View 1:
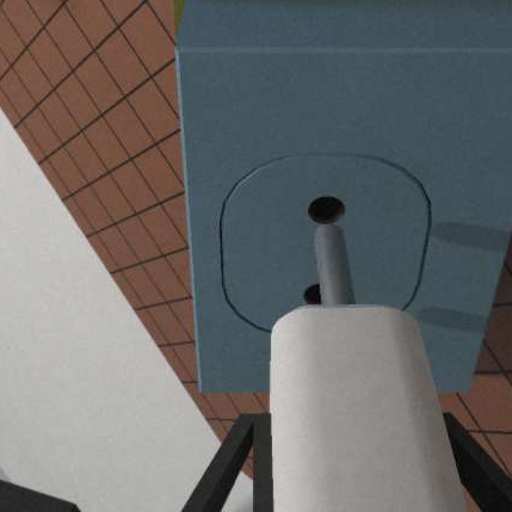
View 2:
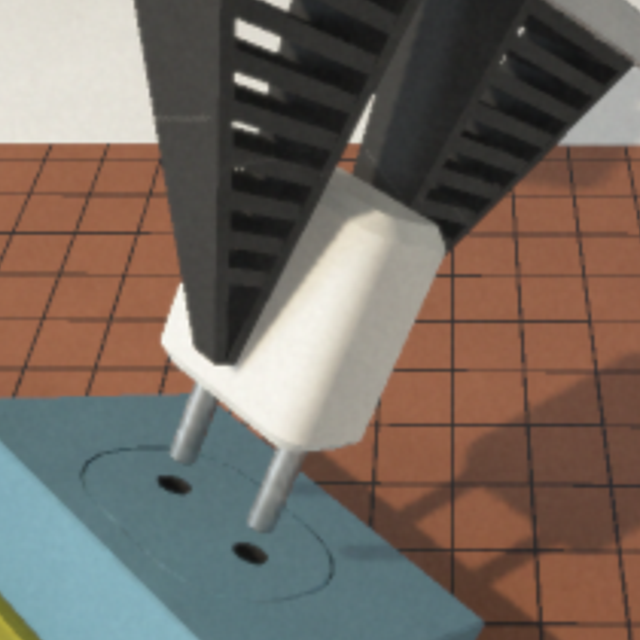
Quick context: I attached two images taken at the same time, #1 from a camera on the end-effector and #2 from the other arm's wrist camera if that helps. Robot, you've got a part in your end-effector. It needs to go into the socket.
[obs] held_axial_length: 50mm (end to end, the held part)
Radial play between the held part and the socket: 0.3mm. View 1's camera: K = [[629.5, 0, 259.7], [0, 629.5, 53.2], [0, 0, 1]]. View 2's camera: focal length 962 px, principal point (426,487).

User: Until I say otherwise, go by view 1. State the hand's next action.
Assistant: It's lined up and straight, so slide it straight in.

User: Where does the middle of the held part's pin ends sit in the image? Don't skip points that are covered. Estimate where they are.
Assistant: (325,277)

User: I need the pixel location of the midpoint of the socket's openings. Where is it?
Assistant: (323,254)

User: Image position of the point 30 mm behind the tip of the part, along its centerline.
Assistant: (351,489)

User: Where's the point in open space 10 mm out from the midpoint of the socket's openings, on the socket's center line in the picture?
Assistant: (329,306)

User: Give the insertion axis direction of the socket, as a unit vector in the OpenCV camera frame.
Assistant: [0.00, -0.49, 0.87]

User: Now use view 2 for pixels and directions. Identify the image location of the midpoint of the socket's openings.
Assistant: (211,518)

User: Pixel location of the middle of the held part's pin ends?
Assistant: (219,492)

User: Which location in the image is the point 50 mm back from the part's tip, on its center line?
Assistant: (342,182)

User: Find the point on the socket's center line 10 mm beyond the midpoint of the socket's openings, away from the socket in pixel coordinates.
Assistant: (232,464)

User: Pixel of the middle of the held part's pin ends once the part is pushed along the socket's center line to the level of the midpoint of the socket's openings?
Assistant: (209,517)

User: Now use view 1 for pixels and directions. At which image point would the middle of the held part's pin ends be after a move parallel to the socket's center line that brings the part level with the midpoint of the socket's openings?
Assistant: (322,254)
